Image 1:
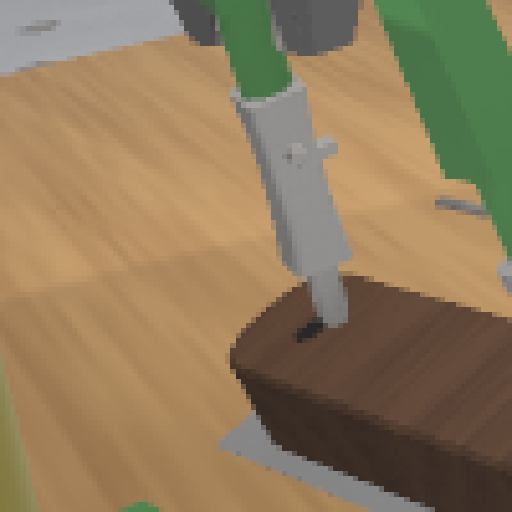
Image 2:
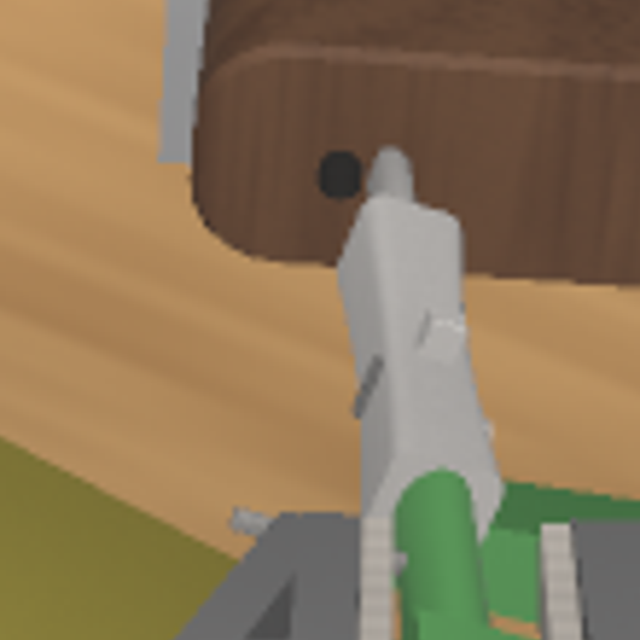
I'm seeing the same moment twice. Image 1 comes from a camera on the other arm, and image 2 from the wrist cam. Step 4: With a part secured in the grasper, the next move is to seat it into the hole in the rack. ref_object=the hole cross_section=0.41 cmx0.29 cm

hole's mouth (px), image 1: x=310, y=330
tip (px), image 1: x=336, y=321
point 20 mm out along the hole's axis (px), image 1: x=233, y=182
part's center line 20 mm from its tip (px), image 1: x=289, y=162
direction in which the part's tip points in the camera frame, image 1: [0.21, 0.84, 0.50]
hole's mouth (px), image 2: x=340, y=175
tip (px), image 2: x=387, y=162
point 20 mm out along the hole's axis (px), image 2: x=329, y=441
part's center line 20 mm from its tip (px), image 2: x=416, y=392
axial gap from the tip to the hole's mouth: 0.5 mm
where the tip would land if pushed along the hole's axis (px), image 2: x=387, y=156
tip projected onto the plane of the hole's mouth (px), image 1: x=338, y=325

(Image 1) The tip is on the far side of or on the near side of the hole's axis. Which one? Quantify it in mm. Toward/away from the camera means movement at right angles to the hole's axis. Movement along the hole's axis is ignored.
near side, 1.9 mm

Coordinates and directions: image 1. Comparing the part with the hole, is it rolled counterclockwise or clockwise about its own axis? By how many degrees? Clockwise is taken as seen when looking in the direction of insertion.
Hard to tell from this view: somewhere between 35° clockwise and 5° clockwise. I'd look again from closer, or from another side.

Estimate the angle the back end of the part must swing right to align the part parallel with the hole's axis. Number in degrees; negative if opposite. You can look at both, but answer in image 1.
-9

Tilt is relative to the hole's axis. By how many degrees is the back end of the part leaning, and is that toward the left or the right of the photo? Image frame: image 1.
9°, toward the right.

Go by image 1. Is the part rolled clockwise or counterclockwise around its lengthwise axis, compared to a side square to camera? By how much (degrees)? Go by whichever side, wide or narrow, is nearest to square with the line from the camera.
Unclear from this view: somewhere between 7° clockwise and 65° counterclockwise. I'd look again from closer, or from another side.

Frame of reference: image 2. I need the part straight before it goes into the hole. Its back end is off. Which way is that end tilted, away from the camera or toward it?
Toward the camera.
